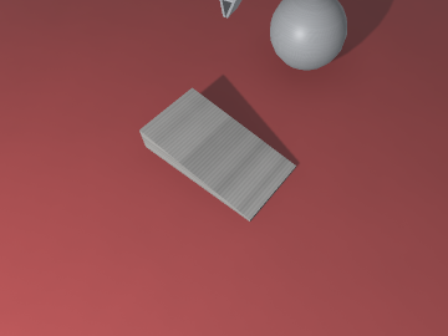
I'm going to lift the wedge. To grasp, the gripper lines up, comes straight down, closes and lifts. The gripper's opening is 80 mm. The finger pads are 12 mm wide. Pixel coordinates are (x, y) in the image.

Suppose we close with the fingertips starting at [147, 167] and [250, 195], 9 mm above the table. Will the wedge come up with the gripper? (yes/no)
no
